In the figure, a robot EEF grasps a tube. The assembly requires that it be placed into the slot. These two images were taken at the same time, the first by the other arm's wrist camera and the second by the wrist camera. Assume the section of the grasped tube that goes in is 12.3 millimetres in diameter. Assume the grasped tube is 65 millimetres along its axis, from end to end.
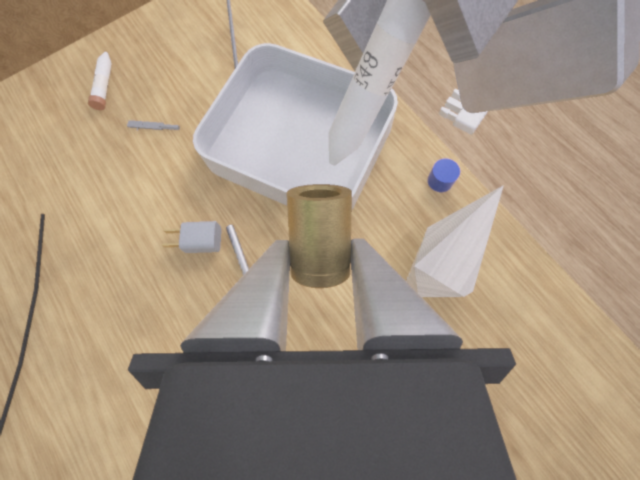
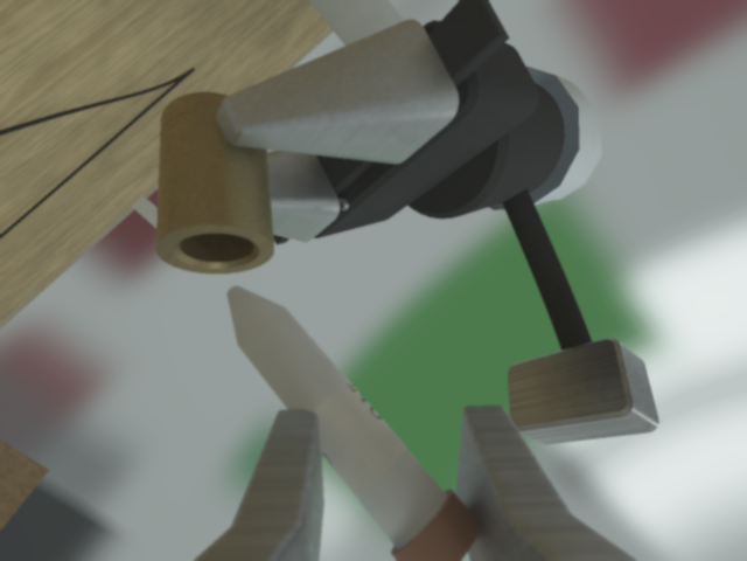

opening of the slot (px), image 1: x=319, y=191
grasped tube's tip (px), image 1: x=332, y=162
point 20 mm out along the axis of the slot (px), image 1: x=318, y=138
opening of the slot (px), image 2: x=218, y=252
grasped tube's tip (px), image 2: x=233, y=290
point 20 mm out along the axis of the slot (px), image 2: x=219, y=336
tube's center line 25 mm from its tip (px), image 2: x=304, y=378
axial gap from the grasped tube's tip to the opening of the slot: 1.13 cm
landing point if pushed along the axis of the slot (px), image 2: x=231, y=243
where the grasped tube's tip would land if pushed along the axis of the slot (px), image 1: x=332, y=192

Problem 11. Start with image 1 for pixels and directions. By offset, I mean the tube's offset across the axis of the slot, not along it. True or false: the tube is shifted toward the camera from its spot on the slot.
True

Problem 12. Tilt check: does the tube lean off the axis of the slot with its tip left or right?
left

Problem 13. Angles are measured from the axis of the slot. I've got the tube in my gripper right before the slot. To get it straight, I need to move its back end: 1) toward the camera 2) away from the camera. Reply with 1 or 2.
2

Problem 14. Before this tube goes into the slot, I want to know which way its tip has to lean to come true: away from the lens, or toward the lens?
Toward the lens
